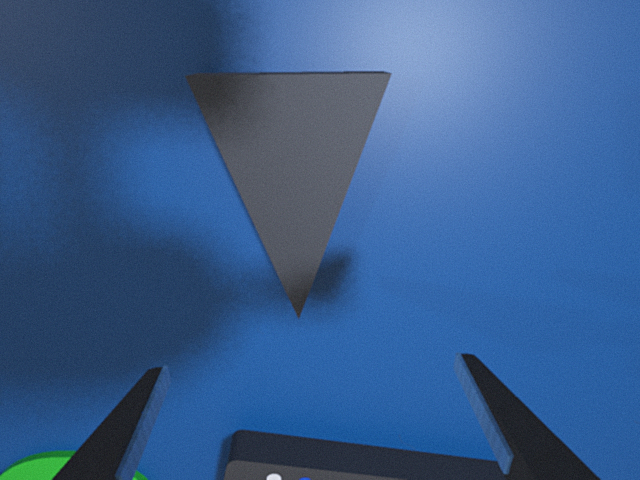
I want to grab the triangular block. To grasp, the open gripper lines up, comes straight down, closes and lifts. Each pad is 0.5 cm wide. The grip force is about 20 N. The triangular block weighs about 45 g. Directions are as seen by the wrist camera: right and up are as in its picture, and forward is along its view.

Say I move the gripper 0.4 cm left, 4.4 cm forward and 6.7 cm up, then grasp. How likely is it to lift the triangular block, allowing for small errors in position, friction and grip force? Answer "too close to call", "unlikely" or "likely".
likely
